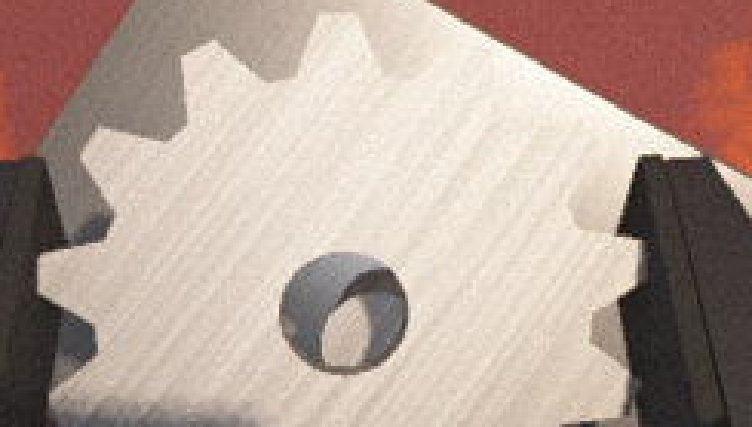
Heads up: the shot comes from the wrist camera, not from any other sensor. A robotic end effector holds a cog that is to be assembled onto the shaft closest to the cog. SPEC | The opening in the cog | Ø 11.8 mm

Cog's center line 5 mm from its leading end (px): (343,311)

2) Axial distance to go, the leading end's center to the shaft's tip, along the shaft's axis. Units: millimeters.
Can't tell exactly from nearly end-on: roughly 0 to 14 mm. A side view would help.
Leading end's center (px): (342,307)

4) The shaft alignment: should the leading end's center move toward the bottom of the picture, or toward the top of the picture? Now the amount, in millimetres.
Down, 5.0 mm

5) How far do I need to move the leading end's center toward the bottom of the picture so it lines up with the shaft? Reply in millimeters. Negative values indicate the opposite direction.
5.0
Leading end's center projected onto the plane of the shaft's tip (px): (347,298)

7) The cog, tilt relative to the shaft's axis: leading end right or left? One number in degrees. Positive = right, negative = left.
-4

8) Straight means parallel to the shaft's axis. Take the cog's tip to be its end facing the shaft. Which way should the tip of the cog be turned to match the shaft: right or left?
Right
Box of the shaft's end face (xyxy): [322, 293, 430, 395]
